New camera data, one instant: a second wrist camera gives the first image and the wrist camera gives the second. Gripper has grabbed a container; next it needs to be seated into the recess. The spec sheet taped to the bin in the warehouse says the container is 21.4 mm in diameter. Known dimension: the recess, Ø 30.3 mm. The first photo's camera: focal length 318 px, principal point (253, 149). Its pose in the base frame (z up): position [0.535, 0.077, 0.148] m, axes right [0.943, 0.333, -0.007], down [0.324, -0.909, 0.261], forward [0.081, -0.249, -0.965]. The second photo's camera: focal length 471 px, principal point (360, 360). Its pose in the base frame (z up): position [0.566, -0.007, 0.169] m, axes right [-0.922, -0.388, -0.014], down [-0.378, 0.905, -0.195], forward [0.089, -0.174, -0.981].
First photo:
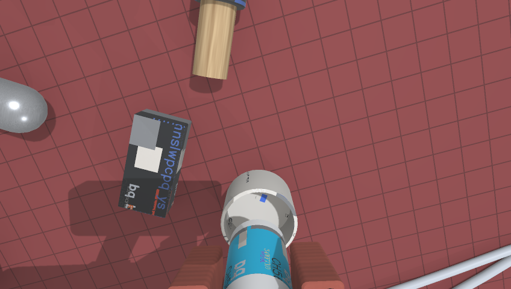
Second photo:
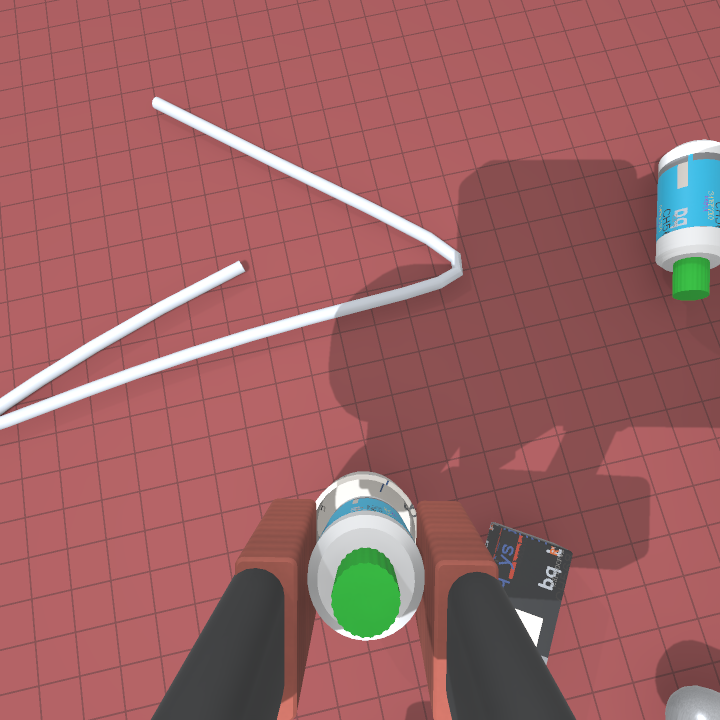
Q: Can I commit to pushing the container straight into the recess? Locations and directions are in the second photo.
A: Yes. It's lined up and straight, so push it straight in.
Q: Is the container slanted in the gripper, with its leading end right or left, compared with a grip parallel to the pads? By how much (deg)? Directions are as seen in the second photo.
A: 0.0 degrees
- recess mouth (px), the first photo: (259, 225)
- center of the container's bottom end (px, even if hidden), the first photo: (257, 241)
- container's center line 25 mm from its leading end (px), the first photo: (257, 283)
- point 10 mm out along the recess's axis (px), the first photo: (259, 237)
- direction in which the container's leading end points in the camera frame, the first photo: [0.01, -0.26, 0.97]
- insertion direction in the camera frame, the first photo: [0.01, -0.26, 0.97]
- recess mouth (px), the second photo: (363, 532)
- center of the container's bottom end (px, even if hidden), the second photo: (366, 536)
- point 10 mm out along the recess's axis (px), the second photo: (363, 539)
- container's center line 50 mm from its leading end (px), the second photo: (365, 590)
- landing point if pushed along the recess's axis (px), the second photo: (366, 529)
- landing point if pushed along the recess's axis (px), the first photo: (257, 227)
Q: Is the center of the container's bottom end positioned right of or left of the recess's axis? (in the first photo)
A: left
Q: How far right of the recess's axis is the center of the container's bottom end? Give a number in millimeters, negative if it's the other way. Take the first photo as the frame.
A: -1
